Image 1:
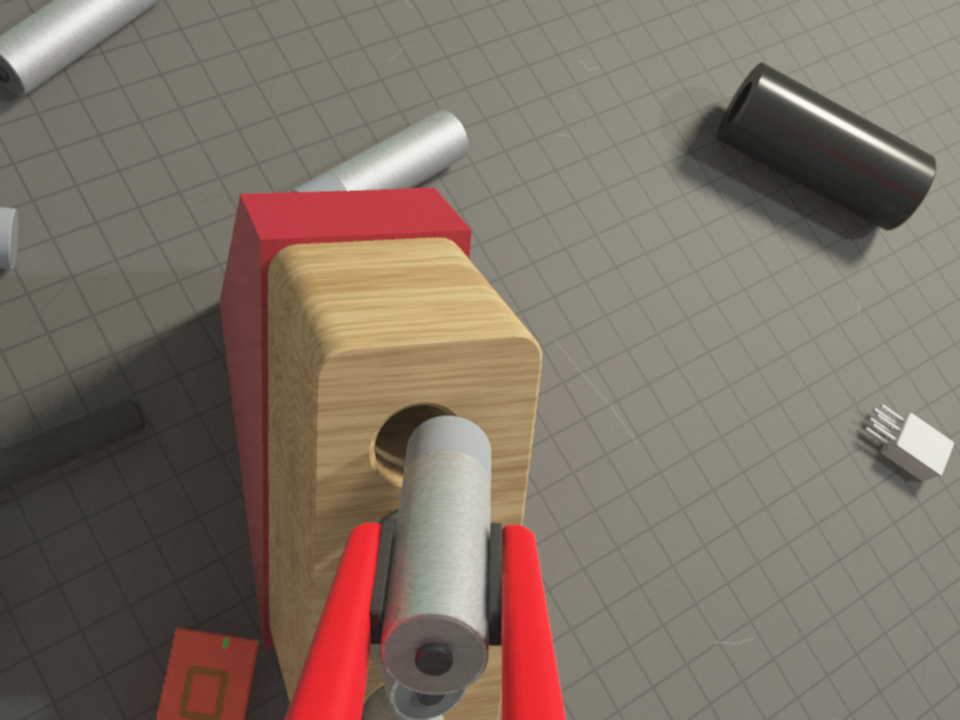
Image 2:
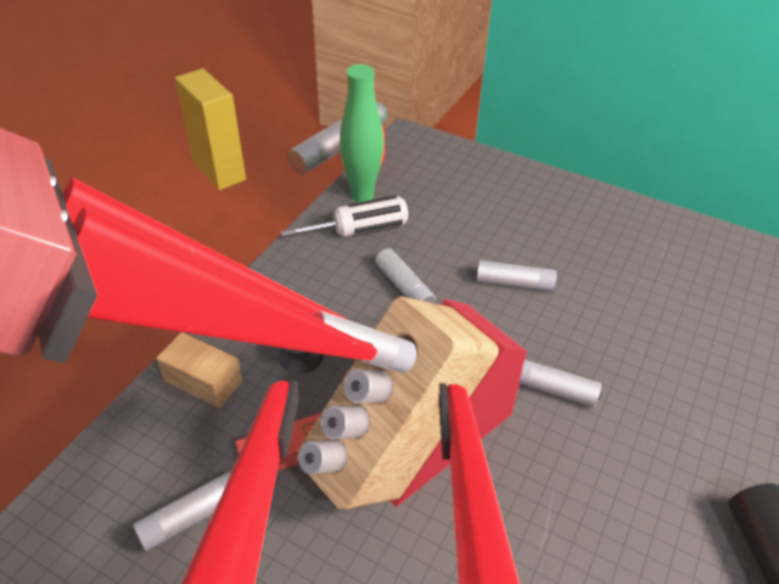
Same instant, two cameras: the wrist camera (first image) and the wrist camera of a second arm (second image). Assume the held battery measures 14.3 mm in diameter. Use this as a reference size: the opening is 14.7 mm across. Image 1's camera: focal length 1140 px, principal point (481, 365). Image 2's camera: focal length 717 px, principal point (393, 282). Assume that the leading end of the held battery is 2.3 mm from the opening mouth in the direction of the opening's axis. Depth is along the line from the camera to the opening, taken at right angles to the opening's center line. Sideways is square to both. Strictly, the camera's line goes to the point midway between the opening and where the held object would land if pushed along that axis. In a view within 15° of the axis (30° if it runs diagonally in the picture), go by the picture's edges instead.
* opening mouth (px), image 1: (417, 445)
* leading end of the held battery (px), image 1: (449, 450)
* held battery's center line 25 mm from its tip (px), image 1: (442, 540)
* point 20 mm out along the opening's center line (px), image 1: (453, 512)
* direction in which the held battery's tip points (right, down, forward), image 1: [0.01, -0.47, 0.88]
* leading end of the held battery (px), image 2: (405, 357)
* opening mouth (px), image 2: (401, 350)
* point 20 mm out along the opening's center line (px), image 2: (376, 348)
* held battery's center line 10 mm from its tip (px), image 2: (388, 351)
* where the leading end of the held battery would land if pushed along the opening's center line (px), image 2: (408, 357)
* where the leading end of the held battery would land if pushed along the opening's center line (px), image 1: (444, 443)

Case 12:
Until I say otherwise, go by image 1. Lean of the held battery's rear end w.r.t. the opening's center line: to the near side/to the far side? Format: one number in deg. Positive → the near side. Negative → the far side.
9

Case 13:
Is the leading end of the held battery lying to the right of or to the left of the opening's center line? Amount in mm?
4.2 mm right

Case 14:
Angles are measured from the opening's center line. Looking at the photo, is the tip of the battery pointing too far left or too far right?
It's pointing too far right.

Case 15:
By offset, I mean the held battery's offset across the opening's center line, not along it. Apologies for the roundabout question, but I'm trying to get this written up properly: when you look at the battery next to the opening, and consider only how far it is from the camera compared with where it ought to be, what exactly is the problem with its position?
It's too far from the camera

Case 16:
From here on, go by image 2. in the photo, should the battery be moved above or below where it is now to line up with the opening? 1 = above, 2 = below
1
